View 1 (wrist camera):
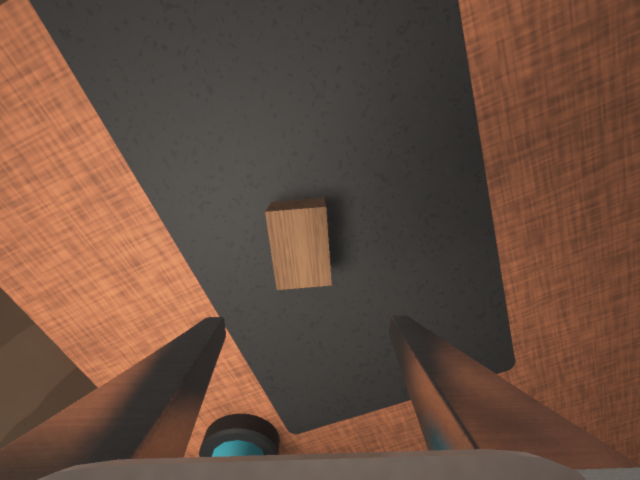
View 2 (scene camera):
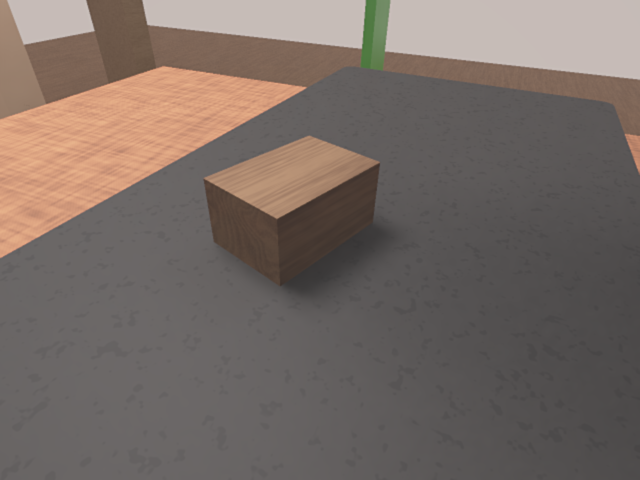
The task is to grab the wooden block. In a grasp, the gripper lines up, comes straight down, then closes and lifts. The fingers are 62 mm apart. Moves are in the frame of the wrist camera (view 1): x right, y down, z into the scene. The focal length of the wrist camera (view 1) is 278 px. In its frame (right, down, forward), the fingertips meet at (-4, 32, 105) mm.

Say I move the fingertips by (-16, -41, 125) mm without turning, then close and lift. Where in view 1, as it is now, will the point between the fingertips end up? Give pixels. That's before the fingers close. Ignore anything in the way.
(295, 229)

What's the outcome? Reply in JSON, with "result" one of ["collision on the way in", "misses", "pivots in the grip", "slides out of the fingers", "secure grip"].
{"result": "secure grip"}
